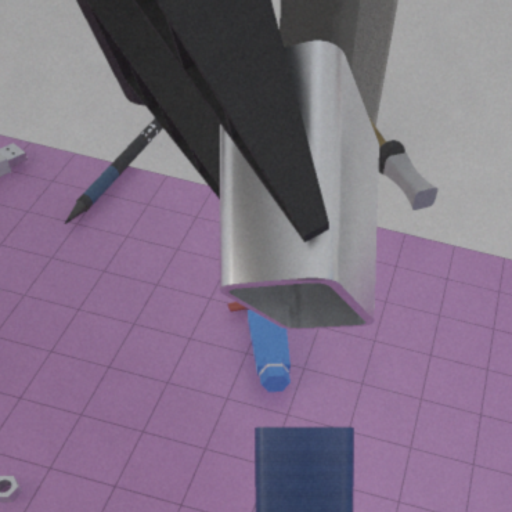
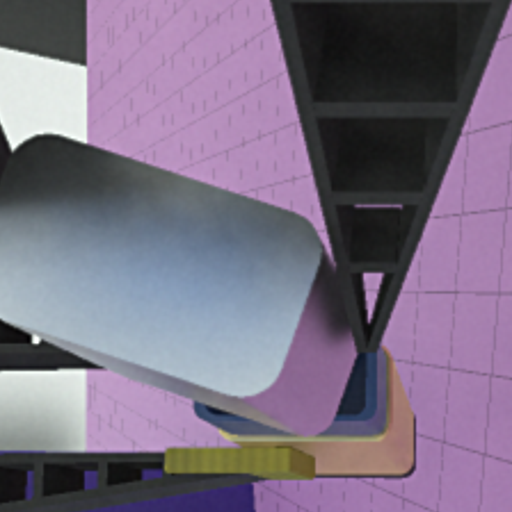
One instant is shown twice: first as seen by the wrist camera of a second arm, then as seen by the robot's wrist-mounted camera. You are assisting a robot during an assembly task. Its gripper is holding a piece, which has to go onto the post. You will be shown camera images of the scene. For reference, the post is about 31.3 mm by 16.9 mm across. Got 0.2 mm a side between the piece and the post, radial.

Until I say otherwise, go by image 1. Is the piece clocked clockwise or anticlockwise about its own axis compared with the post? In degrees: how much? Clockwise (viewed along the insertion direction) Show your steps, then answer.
Across its leading end, its midline runs from x=253, y=312 to x=358, y=305
Matched to the post, that would run from x=248, y=308 to x=360, y=310
So it's rolled about 19° clockwise
Answer: 19° clockwise
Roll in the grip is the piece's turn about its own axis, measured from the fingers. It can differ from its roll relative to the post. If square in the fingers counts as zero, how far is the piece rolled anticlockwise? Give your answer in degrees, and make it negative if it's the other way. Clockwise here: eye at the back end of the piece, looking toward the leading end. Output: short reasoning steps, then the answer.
Across its leading end, its midline runs from x=253, y=312 to x=358, y=305
Square in the fingers, that would run from x=248, y=308 to x=360, y=310
So it's rolled about 19° clockwise
Answer: -19
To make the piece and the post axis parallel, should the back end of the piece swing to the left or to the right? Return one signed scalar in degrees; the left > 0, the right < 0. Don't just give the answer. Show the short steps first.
Leading end at x=304, y=309
30 mm back along its center line: x=307, y=138
If it were straight, that would be at x=304, y=139
The difference has a component of 2.8 px to the right
At about 5.53 px/mm, that's 2.8 / 5.53 = 0.5 mm
Its back end leans asin(0.5 / 30) = 1° that way, so its leading end points to the left
Answer: 1
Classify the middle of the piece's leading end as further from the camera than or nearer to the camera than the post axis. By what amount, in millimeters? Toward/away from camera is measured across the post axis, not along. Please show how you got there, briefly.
Image 1: leading end at x=304, y=309, post at x=304, y=430
Image 2: leading end at x=235, y=339, post at x=285, y=372
Let g be the gap along the axis, d the offset away from image 1's camera, and s the offset to the right in image 1
s ≈ 0.0 mm
In image 1 it looks 22.3 mm out along the axis: 1.0 g - 0.04 d = 22.3
In image 2 it looks -1.9 mm across the axis (right is positive): 0.71 d - 0.7 s = -1.9
Solving: g = 22.2 mm, d = -2.7 mm
Answer: 2.7 mm nearer
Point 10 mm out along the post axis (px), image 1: x=304, y=378
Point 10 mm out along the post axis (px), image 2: x=272, y=359
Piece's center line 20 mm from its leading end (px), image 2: x=188, y=301
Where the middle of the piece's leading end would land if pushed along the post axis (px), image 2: x=270, y=372
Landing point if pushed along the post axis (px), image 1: x=304, y=430
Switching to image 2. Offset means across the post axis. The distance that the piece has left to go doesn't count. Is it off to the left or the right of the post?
left
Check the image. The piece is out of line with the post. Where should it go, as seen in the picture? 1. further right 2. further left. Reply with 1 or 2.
1
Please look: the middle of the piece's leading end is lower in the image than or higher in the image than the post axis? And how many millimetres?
0.0 mm
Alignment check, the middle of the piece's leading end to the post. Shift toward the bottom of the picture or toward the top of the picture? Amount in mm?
0.0 mm
